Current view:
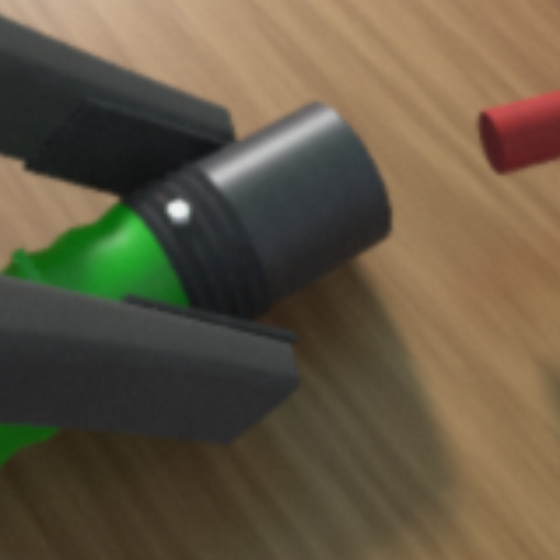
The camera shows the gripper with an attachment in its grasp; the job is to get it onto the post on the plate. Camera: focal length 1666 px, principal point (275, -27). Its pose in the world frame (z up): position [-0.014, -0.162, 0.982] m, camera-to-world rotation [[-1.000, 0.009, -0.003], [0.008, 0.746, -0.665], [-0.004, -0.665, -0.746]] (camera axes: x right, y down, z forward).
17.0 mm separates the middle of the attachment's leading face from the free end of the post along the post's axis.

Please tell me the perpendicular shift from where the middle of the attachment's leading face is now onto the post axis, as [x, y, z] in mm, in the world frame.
[-1.6, 5.0, 5.6]
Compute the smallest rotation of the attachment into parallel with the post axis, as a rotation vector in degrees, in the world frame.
[0, 0, -16]
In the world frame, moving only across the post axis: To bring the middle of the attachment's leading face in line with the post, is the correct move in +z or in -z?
+z
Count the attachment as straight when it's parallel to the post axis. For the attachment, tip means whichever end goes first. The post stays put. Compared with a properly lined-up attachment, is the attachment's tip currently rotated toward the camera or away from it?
The tip is rotated 9° away from the camera.
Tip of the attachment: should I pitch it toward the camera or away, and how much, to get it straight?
Toward, 9°
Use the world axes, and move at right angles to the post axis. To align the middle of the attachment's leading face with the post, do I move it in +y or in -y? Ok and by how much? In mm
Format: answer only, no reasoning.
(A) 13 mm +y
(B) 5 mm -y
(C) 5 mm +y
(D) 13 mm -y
C
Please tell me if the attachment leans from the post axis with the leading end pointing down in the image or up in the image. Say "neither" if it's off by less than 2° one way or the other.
up
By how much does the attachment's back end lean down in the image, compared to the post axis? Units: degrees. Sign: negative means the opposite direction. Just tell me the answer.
13
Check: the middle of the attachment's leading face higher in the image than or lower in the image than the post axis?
higher
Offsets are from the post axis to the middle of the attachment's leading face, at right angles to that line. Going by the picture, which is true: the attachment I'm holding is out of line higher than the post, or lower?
higher
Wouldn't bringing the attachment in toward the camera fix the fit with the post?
Yes
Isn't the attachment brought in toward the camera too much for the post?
No
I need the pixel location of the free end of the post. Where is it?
(491, 143)
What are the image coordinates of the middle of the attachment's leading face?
(347, 170)
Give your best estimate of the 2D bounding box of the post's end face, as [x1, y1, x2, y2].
[478, 111, 504, 175]
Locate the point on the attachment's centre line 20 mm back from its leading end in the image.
(215, 244)
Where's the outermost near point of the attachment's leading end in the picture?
(374, 160)
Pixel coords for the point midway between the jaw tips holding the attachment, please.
(235, 270)
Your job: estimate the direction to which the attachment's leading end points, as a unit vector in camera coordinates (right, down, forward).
[0.83, -0.41, 0.37]
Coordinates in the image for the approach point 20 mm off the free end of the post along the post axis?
(340, 184)
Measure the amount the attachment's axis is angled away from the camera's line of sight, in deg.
69
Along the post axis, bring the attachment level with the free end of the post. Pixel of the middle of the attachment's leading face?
(471, 137)
